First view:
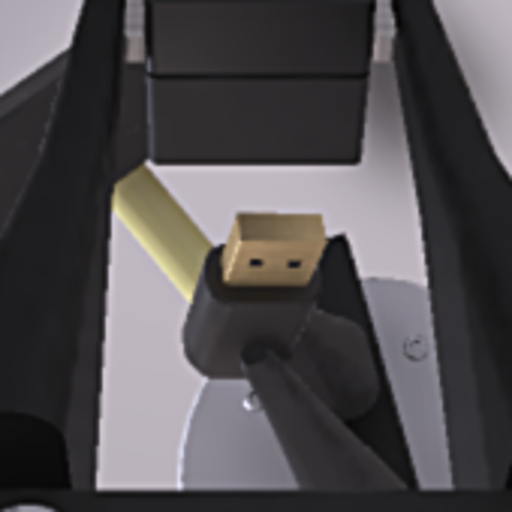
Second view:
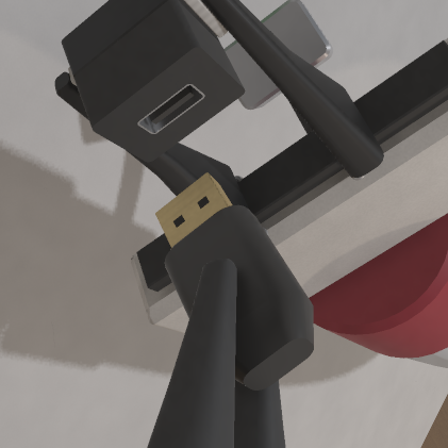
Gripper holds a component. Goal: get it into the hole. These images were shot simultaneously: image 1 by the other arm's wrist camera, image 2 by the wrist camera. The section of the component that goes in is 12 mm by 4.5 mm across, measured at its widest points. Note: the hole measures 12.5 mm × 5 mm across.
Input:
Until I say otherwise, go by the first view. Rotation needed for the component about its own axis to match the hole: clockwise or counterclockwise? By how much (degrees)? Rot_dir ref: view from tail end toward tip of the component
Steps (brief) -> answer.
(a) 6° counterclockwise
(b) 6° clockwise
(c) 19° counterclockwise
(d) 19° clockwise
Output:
Across its tip, its midline runs from (238, 225) to (325, 227)
Matched to the hole, that would run from (238, 221) to (325, 231)
So it's rolled about 6° clockwise
=> a
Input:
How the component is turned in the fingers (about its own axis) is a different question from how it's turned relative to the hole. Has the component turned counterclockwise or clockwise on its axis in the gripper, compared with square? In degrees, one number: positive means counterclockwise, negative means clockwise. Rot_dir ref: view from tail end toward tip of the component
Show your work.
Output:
Across its tip, its midline runs from (238, 225) to (325, 227)
Square in the fingers, that would run from (238, 229) to (324, 223)
So it's rolled about 5° counterclockwise
=> 5
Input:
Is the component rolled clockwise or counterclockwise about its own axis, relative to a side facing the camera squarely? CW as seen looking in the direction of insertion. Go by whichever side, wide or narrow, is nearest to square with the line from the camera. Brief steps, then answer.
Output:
Across its tip, its midline runs from (238, 225) to (325, 227)
Square to the camera, that would run from (240, 209) to (324, 243)
So it's rolled about 25° clockwise
=> Clockwise
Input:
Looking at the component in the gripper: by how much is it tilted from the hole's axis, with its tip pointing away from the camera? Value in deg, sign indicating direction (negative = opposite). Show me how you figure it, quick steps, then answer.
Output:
Tip at (282, 226)
30 mm back along its center line: (240, 333)
If it were straight, that would be at (275, 373)
The difference has a component of 32.5 px away from the camera
At about 5.37 px/mm, that's 32.5 / 5.37 = 6.1 mm
Its tail end leans asin(6.1 / 30) = 12° that way, so its tip points toward the camera
=> -12
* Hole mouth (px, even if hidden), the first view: (253, 117)
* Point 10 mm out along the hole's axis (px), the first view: (252, 177)
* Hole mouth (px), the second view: (171, 109)
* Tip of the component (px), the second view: (187, 198)
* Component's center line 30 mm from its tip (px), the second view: (254, 319)
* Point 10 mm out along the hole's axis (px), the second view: (188, 149)
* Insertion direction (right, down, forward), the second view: [-0.39, -0.81, 0.44]
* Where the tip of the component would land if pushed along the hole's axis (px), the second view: (155, 122)
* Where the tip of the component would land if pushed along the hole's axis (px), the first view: (287, 119)
